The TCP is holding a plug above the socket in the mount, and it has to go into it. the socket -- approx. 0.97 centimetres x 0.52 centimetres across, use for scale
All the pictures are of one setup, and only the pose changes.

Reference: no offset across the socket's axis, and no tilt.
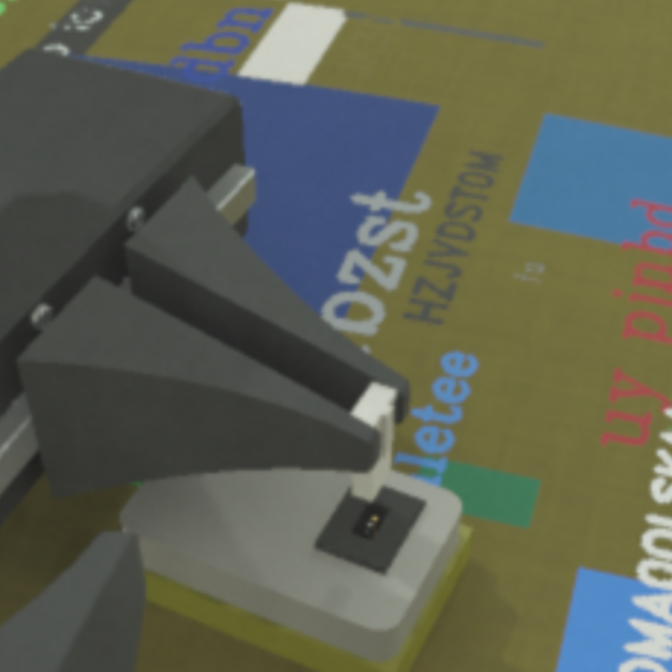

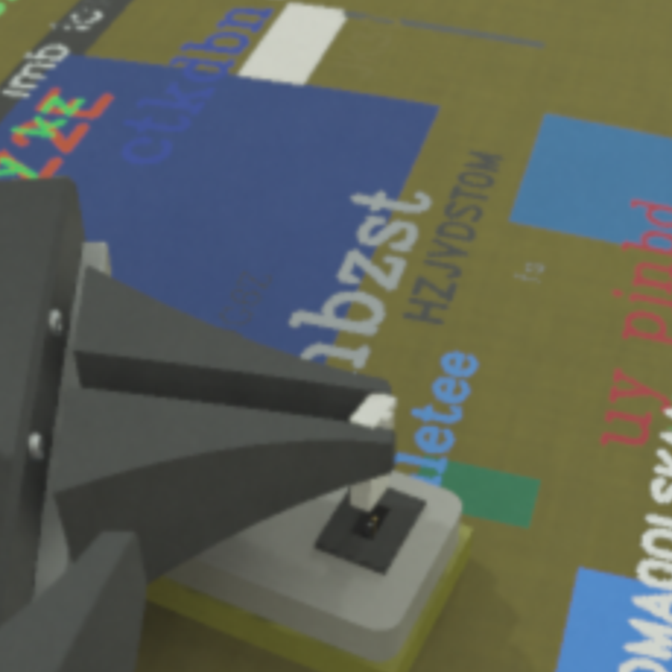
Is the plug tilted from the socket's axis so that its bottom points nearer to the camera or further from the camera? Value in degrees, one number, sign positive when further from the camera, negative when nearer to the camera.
-7

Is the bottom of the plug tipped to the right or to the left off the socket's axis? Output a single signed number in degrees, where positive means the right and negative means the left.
-1

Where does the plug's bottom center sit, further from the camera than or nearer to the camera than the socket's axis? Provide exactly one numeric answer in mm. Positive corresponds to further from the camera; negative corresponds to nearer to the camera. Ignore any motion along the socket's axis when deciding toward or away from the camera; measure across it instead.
2.9
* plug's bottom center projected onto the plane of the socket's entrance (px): (369, 509)
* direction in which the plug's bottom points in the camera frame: [-0.08, 0.73, 0.68]
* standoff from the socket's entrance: 4.6 mm

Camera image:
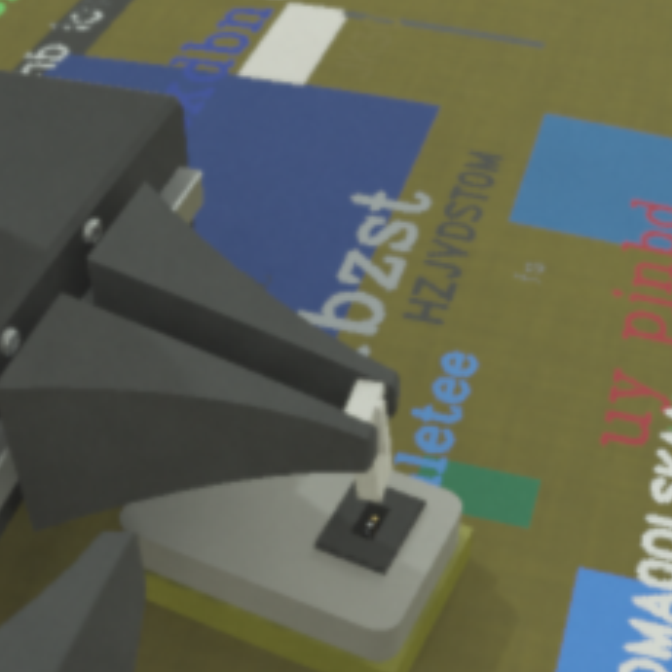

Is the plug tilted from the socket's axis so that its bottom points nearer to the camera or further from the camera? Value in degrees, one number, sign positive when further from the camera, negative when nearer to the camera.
0

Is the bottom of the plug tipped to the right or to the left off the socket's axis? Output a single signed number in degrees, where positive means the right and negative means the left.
7

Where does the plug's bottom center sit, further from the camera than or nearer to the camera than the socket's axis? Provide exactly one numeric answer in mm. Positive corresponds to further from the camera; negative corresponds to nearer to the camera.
-5.3
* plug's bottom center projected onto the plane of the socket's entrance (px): (374, 540)
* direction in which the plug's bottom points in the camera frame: [0.06, 0.63, 0.78]
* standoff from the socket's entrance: 18.1 mm

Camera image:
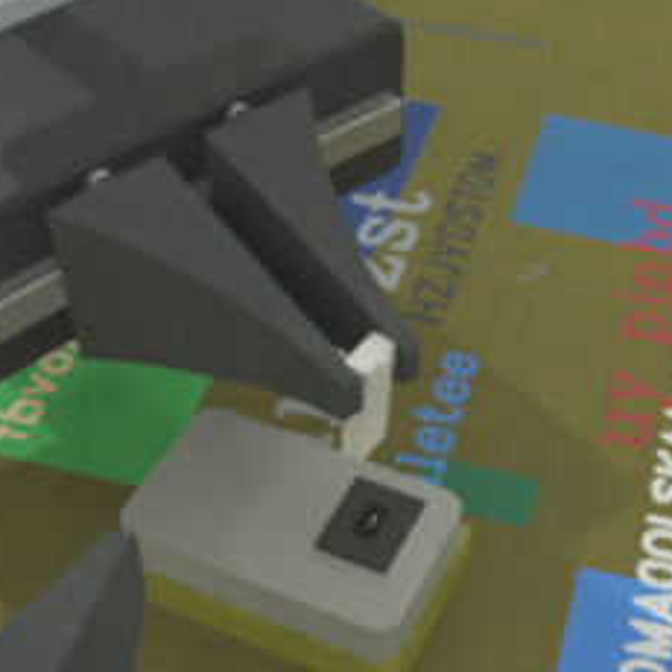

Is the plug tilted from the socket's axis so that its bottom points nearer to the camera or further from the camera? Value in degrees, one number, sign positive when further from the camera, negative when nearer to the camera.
-3

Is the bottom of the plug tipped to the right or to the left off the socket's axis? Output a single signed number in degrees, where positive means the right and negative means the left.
-3

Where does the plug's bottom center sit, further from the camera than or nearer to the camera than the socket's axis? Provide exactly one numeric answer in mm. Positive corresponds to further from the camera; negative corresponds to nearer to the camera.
-3.9
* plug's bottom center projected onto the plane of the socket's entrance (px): (362, 534)
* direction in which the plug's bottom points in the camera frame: [-0.10, 0.67, 0.74]
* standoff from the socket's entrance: 28.0 mm

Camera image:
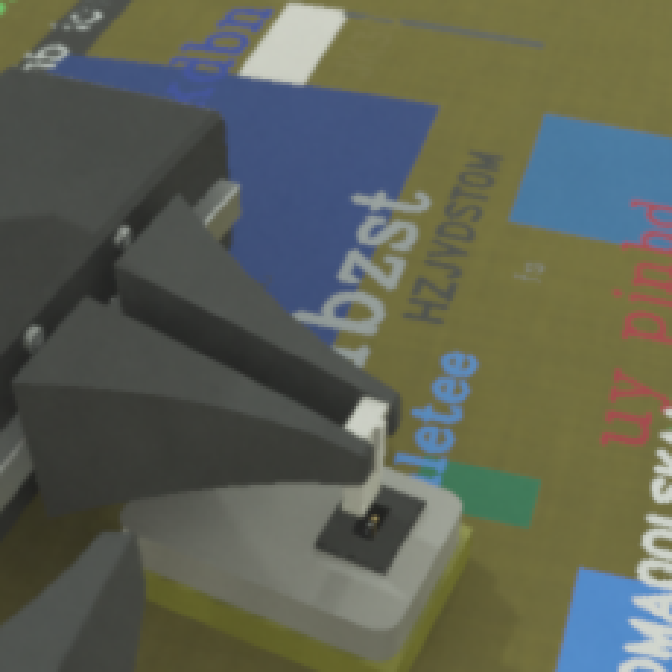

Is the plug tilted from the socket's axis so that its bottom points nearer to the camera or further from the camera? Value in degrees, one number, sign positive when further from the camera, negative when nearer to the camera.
-3

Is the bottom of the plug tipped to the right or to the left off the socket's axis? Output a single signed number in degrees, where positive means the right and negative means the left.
-2

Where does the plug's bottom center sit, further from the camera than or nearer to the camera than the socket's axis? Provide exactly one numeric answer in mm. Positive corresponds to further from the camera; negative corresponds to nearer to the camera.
-1.6
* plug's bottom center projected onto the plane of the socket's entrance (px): (360, 526)
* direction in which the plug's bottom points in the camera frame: [-0.09, 0.67, 0.74]
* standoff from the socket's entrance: 8.7 mm

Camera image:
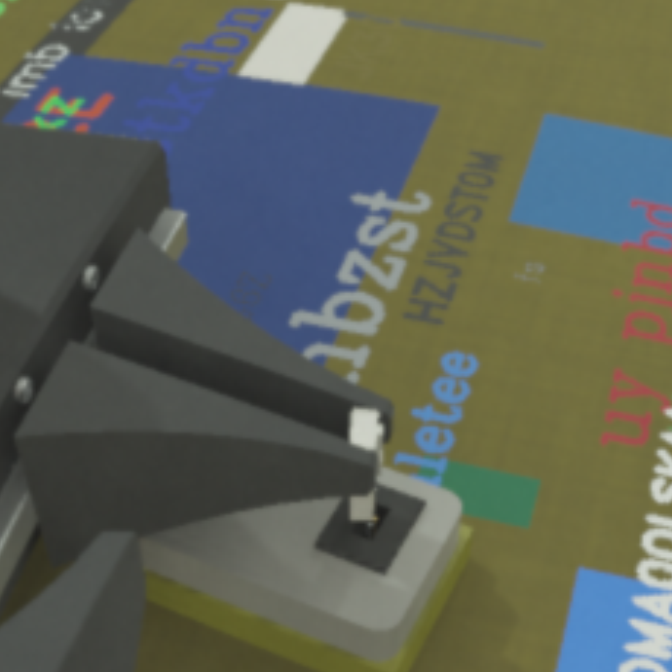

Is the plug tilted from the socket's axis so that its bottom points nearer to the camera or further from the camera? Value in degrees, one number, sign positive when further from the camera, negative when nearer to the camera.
0

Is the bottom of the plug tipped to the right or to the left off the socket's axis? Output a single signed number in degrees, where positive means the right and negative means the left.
0

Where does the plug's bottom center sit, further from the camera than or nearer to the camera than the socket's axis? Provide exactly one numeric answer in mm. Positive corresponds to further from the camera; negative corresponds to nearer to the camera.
0.9
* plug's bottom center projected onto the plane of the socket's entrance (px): (362, 516)
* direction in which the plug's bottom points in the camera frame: [-0.06, 0.63, 0.77]
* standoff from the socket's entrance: 4.2 mm

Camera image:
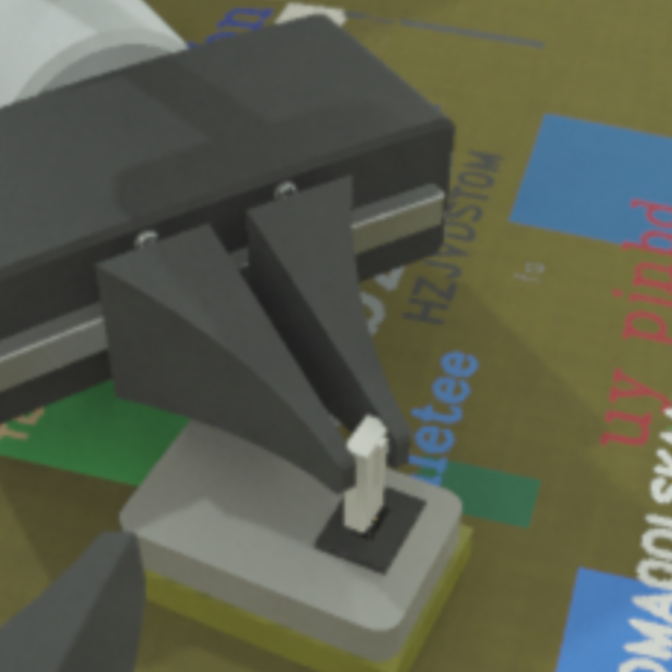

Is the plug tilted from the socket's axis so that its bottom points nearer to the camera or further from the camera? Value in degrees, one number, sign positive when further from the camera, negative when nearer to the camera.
-2

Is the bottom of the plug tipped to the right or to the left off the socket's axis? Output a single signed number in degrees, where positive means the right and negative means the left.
-1

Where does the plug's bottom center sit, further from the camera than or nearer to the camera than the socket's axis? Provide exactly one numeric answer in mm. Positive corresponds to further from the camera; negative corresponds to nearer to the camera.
-1.0
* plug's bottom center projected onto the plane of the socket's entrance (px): (363, 524)
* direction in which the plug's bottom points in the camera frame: [-0.08, 0.66, 0.74]
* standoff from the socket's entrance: 2.9 mm

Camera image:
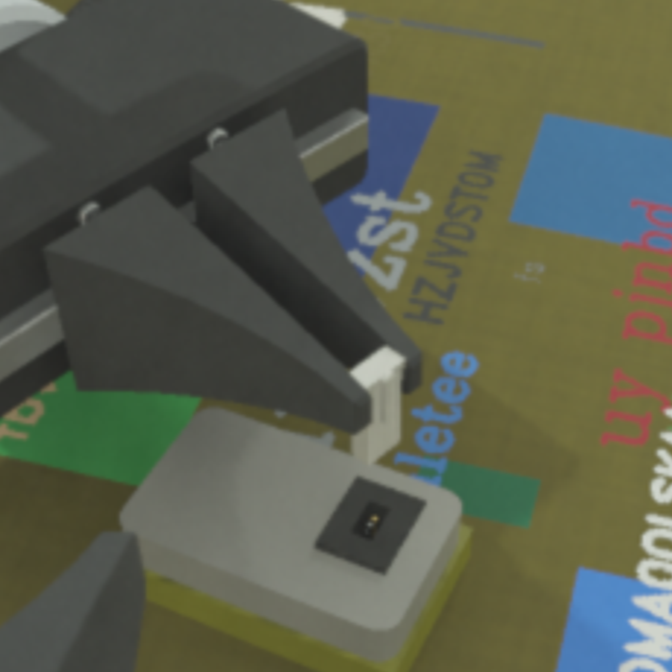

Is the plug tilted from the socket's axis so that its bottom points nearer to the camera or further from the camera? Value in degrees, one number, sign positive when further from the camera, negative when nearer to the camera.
2

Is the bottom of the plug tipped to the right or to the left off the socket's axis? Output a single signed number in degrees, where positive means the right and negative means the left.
1

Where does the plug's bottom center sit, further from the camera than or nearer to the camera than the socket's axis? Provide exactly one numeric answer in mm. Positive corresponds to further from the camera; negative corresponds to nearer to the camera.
1.2
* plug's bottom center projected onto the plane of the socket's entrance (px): (374, 516)
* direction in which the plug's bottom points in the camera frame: [-0.04, 0.61, 0.79]
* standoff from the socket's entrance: 21.4 mm
